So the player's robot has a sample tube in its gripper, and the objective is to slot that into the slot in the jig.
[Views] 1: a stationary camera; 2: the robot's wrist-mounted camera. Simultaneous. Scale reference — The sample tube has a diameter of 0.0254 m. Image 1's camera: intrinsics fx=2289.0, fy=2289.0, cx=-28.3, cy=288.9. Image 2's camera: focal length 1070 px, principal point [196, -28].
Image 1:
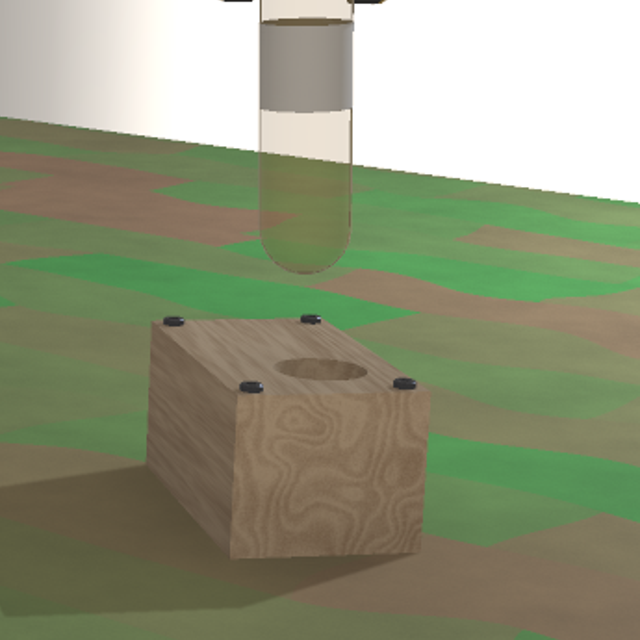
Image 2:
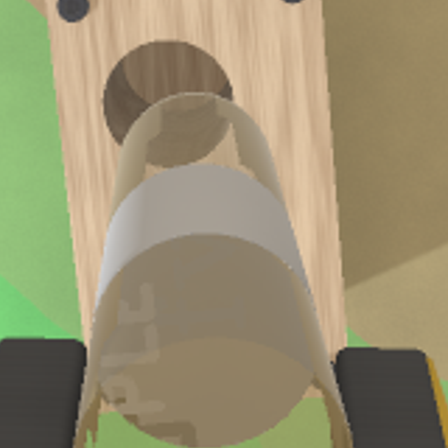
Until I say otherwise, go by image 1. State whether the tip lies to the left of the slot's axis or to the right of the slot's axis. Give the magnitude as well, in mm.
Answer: left, 5.7 mm
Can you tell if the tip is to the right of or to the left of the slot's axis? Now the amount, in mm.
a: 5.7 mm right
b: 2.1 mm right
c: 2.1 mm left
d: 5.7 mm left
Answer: d
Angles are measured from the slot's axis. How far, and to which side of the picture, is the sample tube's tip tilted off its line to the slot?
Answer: 2.6° to the right
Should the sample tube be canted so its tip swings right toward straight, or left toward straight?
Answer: Left
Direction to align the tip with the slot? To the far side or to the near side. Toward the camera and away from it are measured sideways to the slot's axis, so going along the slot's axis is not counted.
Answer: far side
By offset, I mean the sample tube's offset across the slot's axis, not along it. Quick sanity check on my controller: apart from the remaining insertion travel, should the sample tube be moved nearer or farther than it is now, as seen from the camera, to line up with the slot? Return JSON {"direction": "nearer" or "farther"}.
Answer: {"direction": "farther"}
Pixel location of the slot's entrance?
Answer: [320, 369]
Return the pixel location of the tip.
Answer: [304, 273]
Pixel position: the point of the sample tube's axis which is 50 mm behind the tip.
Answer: [305, 93]
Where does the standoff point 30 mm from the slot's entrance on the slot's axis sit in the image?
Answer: [326, 264]
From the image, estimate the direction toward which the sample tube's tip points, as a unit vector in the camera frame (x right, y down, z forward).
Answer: [0.02, 0.98, 0.20]
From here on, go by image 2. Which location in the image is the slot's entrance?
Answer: [168, 104]
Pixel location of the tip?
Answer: [193, 146]
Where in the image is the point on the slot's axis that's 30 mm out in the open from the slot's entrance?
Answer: [159, 150]
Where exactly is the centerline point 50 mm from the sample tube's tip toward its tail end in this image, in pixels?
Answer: [201, 268]
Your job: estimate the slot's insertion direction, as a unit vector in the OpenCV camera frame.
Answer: [0.02, -0.14, 0.99]
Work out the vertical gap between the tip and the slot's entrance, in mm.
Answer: 27.4 mm
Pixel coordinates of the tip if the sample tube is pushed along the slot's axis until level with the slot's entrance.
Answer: [197, 104]
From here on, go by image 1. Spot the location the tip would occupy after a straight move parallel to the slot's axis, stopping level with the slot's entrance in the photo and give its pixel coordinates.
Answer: [299, 369]
